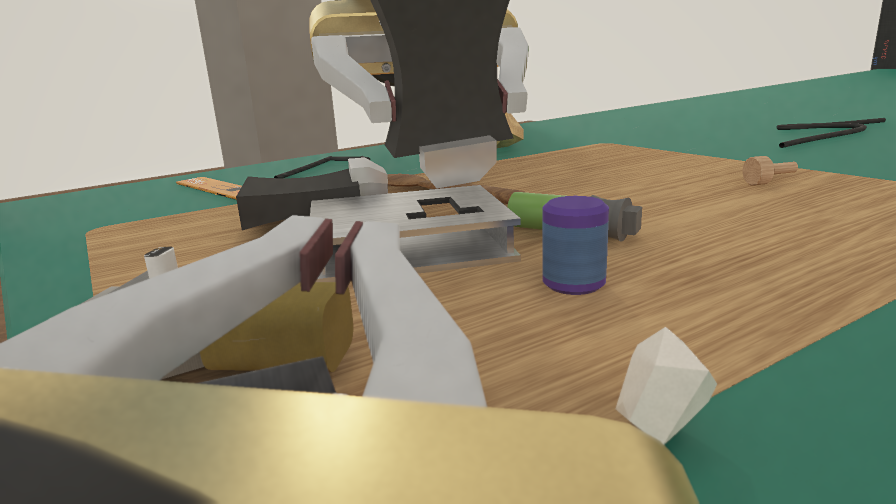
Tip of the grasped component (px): x=451, y=176

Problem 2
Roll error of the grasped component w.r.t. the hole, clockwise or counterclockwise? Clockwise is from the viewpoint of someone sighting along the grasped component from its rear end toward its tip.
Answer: Counterclockwise

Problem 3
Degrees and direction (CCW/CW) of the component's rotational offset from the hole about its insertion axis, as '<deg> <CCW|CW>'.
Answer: 7 CCW
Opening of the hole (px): x=439, y=206
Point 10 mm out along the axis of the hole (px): x=438, y=185
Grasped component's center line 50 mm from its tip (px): x=444, y=60

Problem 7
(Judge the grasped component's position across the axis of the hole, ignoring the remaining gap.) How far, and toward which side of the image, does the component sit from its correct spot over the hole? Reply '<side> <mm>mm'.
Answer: right 5.7mm

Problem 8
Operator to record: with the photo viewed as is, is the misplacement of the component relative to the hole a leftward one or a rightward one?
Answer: Rightward
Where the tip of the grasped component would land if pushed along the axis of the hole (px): x=452, y=208
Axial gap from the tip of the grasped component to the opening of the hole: 14.4 mm
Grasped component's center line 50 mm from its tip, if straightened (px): x=444, y=58

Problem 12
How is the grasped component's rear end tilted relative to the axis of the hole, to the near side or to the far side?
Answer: Near side

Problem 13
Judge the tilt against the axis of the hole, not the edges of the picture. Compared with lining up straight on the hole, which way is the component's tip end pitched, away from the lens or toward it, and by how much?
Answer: Away from the lens, 11°
